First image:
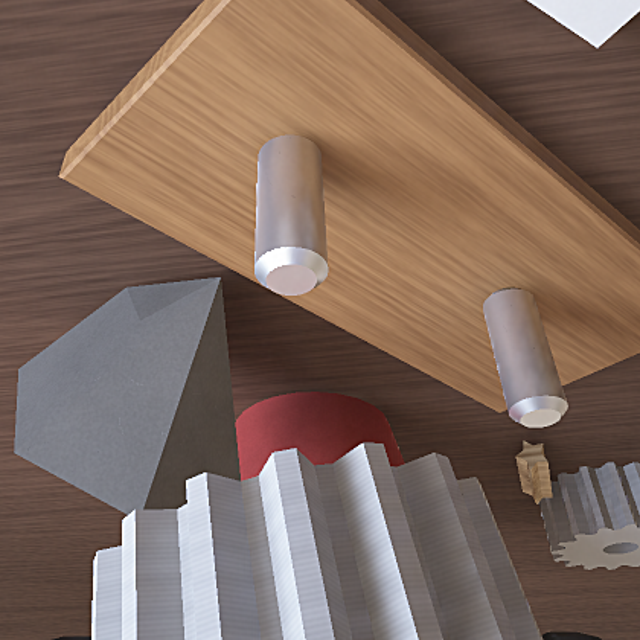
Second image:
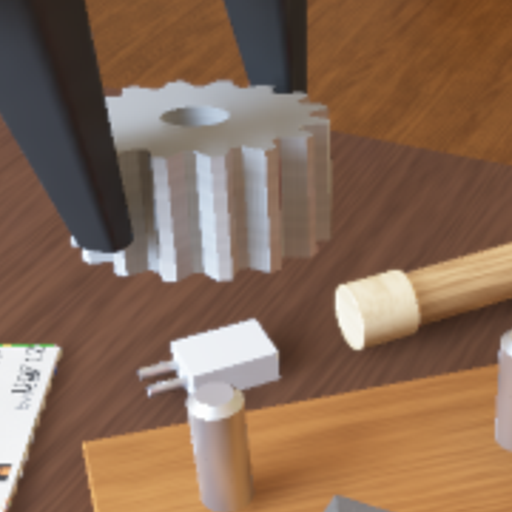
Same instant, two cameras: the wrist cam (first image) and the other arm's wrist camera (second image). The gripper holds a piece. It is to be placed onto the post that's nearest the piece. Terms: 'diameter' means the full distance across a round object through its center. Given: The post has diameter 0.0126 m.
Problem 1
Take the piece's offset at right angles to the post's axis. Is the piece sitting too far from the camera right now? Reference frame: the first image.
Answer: Yes
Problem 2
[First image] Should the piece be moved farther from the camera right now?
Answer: No
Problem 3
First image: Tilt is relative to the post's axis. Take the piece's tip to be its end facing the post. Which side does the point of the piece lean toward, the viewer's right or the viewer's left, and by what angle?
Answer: The viewer's left, 10°
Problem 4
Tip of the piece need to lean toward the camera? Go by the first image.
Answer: Yes
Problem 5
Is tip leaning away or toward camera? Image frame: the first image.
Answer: away
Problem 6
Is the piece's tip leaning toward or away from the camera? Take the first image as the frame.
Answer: It's leaning away from the camera.
